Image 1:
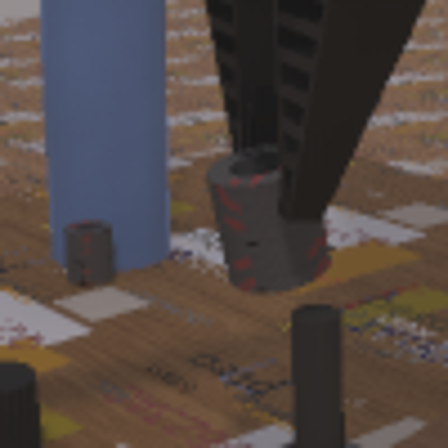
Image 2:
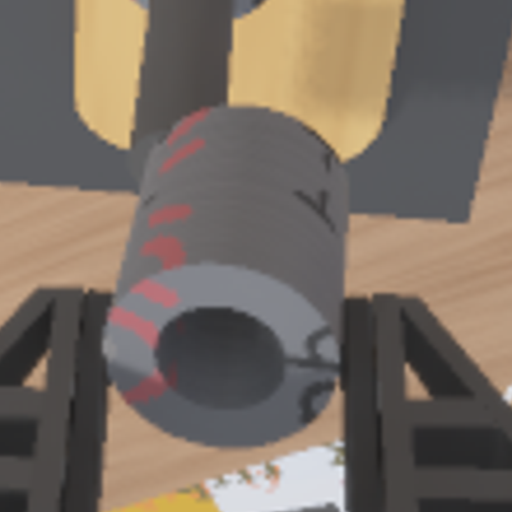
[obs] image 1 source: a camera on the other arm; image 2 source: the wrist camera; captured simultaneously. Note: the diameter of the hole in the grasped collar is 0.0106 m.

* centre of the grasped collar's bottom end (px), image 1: (280, 270)
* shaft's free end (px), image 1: (316, 313)
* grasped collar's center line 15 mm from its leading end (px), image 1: (265, 194)
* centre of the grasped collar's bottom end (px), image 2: (247, 188)
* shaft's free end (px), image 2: (175, 164)
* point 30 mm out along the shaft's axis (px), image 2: (145, 454)
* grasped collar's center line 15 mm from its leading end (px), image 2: (228, 306)
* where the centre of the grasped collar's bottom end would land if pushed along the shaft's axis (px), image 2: (249, 135)
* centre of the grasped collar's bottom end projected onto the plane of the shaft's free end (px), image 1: (280, 303)

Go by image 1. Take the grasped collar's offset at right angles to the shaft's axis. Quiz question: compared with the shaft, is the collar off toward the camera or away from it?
Away from it

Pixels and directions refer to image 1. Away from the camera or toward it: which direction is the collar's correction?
Toward the camera.

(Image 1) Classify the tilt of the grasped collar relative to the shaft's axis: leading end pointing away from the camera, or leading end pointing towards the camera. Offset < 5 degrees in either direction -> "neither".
away

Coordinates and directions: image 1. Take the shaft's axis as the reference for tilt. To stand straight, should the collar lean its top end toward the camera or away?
away

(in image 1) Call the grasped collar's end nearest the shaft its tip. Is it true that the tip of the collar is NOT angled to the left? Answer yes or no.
yes

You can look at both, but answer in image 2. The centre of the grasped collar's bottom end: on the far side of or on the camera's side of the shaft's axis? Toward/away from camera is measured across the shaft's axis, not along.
camera's side
